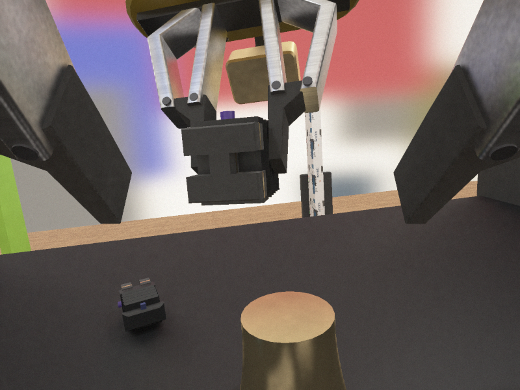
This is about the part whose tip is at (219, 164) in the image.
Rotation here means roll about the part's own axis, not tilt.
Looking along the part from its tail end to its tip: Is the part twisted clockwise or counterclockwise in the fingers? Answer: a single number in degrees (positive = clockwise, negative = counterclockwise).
-2
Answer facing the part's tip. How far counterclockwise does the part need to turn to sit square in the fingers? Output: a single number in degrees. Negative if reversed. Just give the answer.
+2
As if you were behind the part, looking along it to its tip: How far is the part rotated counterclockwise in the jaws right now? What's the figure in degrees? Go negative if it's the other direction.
+2
